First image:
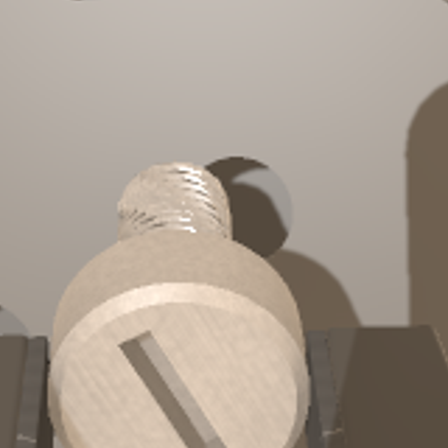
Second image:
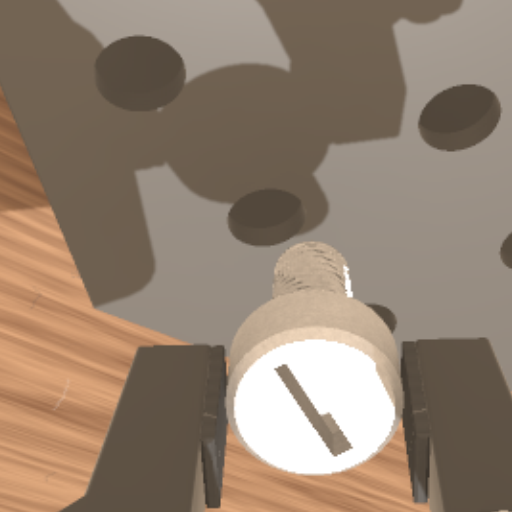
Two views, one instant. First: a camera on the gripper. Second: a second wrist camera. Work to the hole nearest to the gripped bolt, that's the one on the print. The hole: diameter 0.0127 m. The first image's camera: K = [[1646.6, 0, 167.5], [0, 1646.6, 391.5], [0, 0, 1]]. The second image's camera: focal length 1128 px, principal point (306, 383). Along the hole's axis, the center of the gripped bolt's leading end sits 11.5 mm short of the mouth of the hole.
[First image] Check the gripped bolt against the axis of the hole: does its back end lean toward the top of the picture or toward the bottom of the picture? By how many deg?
down, 20°
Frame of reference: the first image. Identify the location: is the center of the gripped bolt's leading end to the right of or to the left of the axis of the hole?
left
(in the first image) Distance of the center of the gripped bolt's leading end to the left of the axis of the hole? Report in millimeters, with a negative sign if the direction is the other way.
+5.6
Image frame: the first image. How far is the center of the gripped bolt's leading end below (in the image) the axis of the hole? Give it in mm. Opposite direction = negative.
-1.5
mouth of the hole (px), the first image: (236, 213)
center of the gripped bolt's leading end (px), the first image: (174, 210)
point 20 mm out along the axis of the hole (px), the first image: (219, 234)
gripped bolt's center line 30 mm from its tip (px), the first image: (177, 358)
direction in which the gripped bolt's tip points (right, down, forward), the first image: [-0.01, -0.54, 0.84]
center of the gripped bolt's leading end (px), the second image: (311, 273)
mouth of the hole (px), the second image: (266, 218)
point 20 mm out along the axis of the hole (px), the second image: (282, 312)
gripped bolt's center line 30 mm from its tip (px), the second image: (313, 376)
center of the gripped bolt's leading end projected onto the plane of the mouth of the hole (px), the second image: (301, 221)
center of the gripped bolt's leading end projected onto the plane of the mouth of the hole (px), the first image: (186, 199)
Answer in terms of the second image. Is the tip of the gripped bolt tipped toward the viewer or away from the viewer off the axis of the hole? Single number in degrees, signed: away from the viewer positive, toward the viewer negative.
+21
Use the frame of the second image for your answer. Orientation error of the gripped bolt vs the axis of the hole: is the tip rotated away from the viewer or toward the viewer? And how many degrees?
away, 21°
